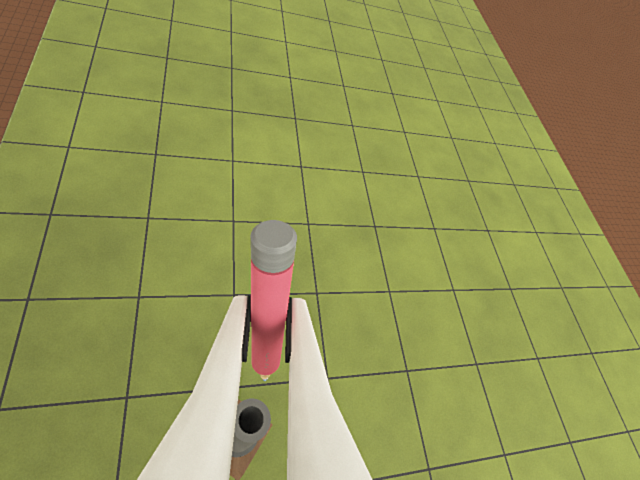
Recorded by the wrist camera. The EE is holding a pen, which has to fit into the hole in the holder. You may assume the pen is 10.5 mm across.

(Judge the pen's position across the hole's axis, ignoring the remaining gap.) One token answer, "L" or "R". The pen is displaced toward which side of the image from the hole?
L
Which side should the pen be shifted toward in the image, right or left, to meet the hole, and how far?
Right, 1.4 mm
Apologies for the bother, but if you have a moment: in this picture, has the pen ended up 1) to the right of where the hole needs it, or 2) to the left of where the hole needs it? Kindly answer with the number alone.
2
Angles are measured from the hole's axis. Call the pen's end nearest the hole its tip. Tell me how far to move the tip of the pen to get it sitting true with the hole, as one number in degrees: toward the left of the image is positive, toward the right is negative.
12°
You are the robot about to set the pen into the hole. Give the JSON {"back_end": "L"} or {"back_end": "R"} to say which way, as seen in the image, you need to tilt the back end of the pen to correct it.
{"back_end": "R"}
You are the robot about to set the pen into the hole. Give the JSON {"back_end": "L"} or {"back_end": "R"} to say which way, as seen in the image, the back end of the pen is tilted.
{"back_end": "L"}
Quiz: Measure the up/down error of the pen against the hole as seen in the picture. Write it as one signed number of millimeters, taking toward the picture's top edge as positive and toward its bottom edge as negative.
+9.4 mm
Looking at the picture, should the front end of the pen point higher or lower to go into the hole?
higher
